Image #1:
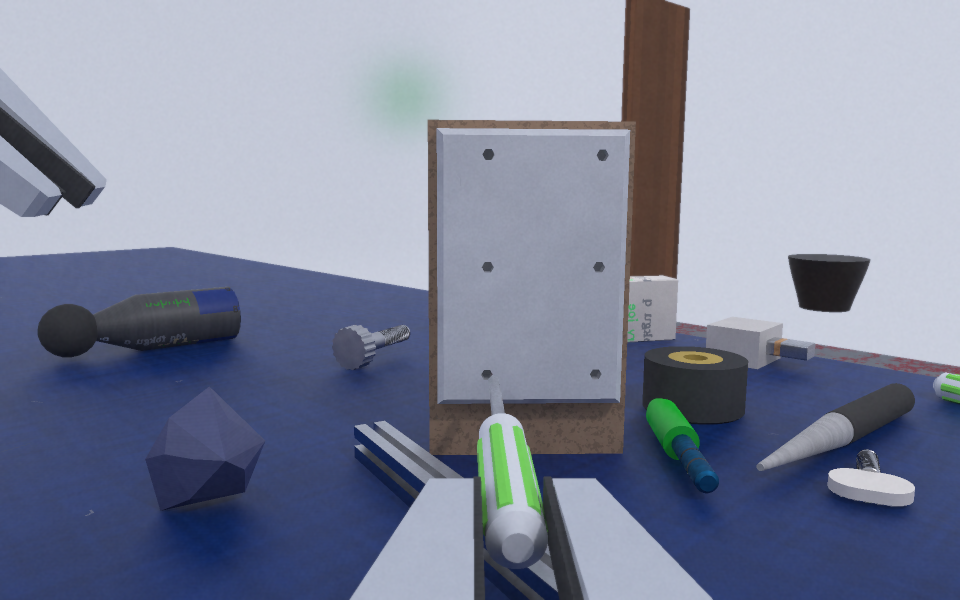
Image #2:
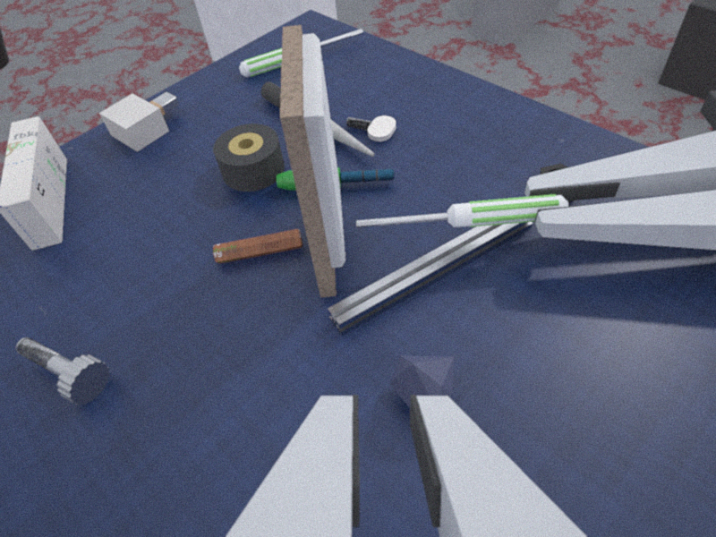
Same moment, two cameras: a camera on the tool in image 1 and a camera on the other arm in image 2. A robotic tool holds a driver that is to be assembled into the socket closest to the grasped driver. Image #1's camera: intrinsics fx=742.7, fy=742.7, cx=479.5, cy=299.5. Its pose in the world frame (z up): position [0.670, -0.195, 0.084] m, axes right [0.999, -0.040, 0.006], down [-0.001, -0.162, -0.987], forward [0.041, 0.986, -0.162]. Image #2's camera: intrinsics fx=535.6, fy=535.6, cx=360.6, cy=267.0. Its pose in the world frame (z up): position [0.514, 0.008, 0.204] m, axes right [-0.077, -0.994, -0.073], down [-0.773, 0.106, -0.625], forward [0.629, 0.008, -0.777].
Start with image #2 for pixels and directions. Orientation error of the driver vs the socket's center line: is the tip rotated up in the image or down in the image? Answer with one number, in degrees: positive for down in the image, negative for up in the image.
-1
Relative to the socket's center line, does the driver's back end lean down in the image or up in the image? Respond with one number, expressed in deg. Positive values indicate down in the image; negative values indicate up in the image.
1
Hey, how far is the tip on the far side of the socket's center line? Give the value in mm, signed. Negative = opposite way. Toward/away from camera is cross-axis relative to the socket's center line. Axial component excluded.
0.9
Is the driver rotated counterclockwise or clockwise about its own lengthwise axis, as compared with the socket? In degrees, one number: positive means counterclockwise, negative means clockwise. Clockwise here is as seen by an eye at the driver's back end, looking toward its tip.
-16
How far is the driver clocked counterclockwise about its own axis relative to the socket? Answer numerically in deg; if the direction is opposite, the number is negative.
-16
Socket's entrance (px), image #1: (486, 374)
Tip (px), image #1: (493, 380)
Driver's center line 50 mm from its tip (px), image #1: (502, 444)
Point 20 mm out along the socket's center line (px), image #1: (490, 394)
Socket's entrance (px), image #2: (342, 228)
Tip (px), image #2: (356, 224)
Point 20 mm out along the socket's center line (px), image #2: (386, 223)
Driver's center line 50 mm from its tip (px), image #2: (466, 214)
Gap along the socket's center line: 6.6 mm
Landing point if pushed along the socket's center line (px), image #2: (341, 225)
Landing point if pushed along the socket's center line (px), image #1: (492, 374)
